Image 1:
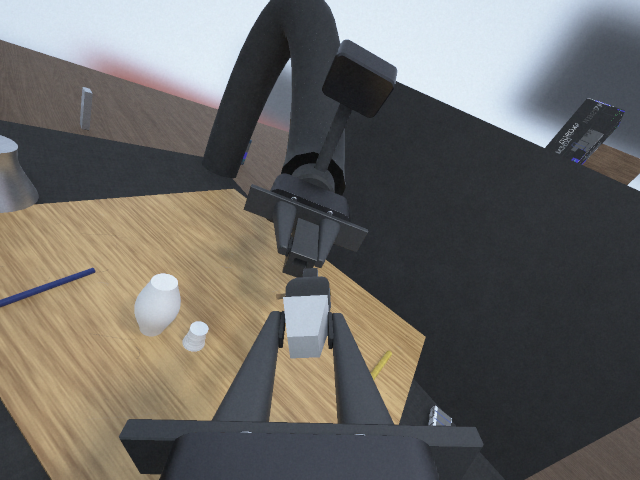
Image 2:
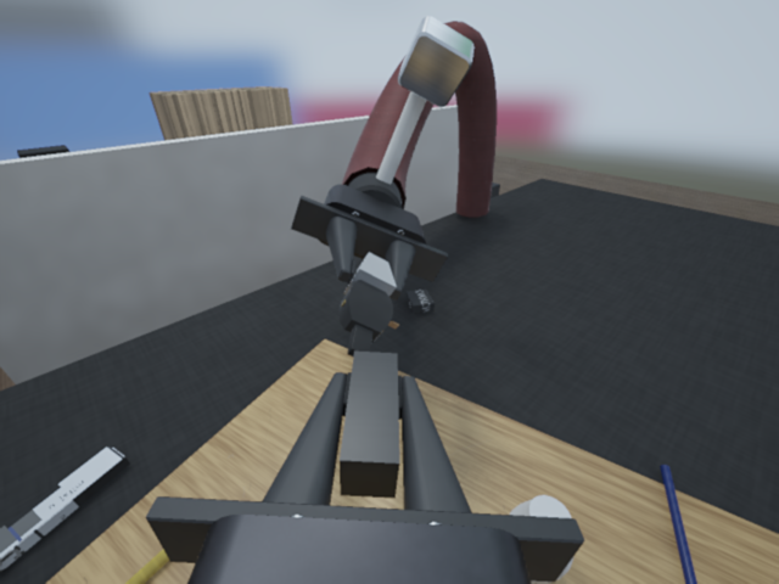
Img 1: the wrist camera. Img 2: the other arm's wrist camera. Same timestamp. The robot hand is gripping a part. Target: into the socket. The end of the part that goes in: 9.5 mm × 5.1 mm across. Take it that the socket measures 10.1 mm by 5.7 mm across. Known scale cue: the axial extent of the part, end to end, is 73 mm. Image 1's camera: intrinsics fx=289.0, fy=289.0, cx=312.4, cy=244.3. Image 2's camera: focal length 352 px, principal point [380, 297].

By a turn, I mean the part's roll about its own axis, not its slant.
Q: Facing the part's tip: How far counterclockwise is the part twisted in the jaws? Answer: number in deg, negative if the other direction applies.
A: -6.7
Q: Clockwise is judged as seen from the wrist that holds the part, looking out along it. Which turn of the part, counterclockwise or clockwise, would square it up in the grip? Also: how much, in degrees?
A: clockwise, 6.7 degrees
